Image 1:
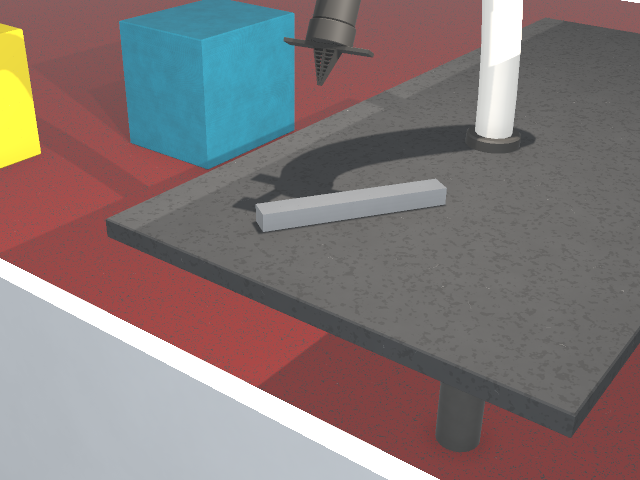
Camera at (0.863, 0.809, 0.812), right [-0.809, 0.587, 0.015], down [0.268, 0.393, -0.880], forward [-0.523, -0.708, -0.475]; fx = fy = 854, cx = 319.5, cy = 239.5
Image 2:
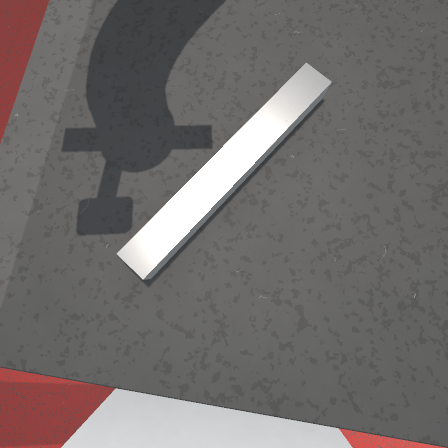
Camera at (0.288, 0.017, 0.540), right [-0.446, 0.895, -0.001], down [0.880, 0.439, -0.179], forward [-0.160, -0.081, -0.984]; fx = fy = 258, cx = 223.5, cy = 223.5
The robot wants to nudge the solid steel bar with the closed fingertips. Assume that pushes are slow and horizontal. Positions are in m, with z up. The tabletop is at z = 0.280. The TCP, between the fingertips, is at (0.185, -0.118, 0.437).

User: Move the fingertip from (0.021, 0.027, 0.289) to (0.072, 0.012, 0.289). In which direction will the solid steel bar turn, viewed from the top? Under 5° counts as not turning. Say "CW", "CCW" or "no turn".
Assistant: no turn
